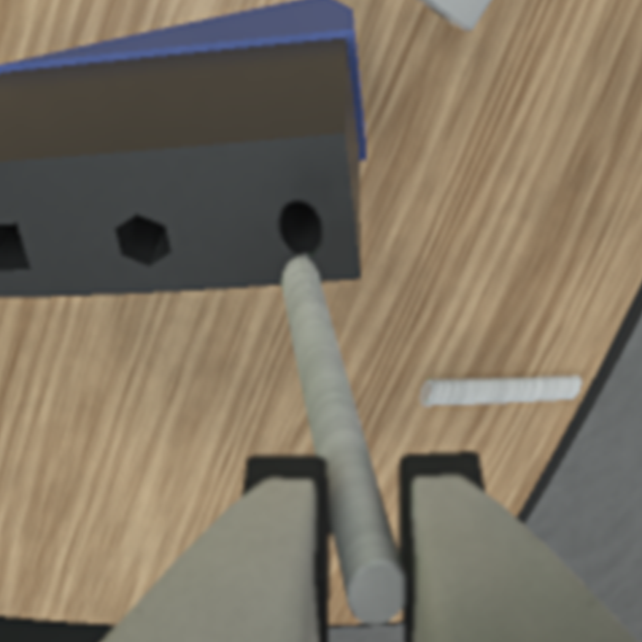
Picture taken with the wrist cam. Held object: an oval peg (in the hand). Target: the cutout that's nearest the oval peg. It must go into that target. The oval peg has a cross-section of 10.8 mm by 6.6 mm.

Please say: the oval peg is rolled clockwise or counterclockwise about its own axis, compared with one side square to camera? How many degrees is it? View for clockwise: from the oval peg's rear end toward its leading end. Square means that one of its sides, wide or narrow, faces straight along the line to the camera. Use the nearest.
9 degrees clockwise

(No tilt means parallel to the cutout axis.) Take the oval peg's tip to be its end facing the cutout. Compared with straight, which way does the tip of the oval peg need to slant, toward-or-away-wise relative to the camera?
Toward the camera

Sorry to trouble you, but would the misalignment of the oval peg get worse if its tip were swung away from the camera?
Yes

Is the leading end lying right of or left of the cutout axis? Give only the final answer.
Right

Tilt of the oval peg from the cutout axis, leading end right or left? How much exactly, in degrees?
9 degrees left

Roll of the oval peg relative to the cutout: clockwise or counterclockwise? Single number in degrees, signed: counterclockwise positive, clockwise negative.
-5

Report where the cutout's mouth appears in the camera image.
[300, 229]

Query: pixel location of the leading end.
[300, 284]

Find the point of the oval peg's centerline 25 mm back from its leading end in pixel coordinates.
[319, 361]

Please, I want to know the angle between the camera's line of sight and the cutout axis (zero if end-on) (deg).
30

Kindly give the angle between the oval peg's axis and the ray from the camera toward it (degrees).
29

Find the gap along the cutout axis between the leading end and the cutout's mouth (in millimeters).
18.0

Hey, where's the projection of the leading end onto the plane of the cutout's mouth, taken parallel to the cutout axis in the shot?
[305, 233]

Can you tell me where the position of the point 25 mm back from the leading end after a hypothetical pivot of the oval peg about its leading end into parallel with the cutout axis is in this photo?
[293, 374]
